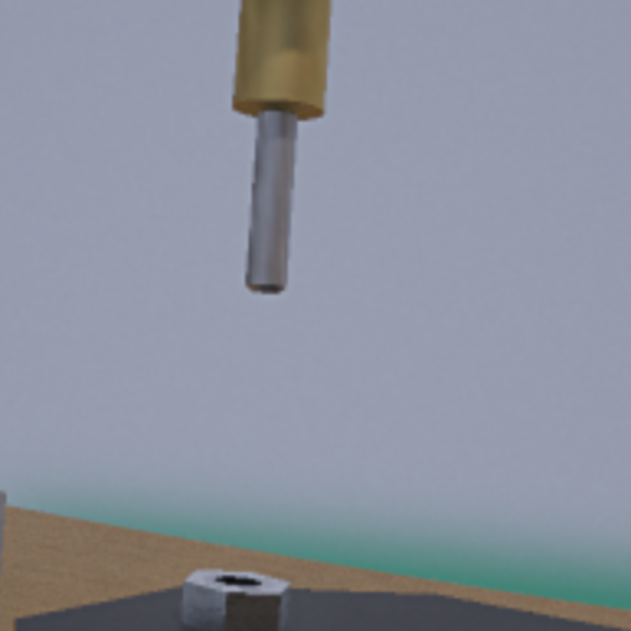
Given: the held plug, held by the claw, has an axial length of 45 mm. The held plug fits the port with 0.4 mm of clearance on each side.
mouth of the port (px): (237, 581)
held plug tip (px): (265, 292)
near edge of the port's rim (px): (237, 586)
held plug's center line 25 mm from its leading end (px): (283, 42)
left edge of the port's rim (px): (214, 579)
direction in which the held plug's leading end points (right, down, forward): [-0.07, 1.00, -0.04]
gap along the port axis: 28.5 mm
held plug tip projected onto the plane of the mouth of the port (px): (238, 583)
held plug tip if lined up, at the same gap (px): (265, 292)
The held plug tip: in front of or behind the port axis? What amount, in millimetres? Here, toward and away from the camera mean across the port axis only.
in front, 0.8 mm
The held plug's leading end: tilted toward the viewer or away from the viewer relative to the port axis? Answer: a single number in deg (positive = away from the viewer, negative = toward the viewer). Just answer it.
-4
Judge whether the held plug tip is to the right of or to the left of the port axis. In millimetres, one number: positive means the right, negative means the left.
0.0
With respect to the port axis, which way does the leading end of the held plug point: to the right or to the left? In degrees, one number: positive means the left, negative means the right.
-1
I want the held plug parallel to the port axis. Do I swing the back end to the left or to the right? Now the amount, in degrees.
right, 1 deg
